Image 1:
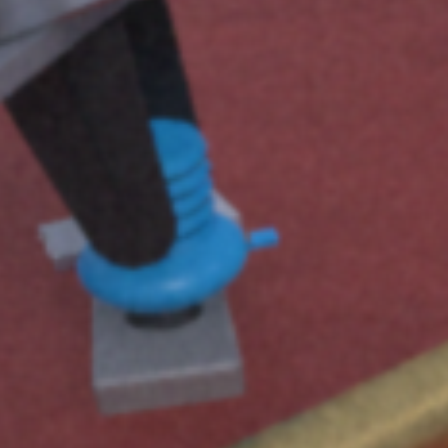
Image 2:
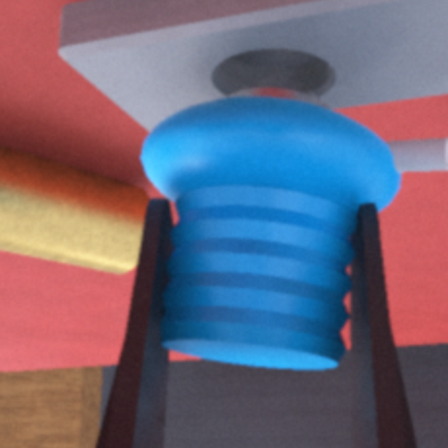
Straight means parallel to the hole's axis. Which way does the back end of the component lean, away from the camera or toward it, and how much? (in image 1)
Toward the camera, 6 degrees.
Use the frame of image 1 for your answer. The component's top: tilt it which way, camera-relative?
Away from the camera.
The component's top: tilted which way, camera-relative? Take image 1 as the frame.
Toward the camera.
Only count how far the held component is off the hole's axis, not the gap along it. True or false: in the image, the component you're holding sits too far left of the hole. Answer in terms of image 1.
False
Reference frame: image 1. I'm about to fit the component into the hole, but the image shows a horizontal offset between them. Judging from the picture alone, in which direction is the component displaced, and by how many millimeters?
Right, 1.8 mm.
